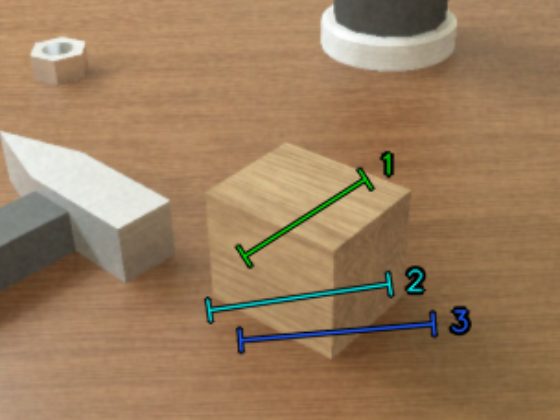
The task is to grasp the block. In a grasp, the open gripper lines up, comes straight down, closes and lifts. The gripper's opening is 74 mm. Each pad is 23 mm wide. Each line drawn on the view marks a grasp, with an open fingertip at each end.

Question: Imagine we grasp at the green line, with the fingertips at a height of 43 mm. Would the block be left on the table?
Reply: No
